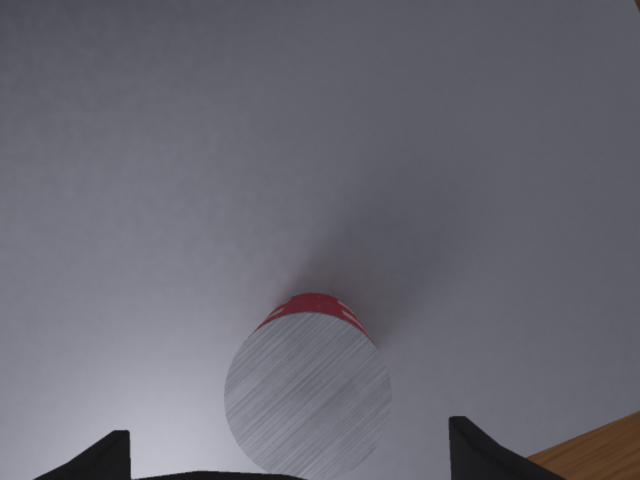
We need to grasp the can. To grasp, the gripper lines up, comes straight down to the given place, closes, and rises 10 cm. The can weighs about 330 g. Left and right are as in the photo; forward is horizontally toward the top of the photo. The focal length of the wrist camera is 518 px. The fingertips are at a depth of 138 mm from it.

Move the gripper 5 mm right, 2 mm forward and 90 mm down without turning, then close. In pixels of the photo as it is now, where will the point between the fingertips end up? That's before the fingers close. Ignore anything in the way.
(312, 379)

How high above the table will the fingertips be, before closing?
98 mm

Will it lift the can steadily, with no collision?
Yes.

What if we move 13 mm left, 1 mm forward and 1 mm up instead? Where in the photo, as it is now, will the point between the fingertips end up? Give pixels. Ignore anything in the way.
(242, 460)

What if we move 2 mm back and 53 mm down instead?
(298, 412)
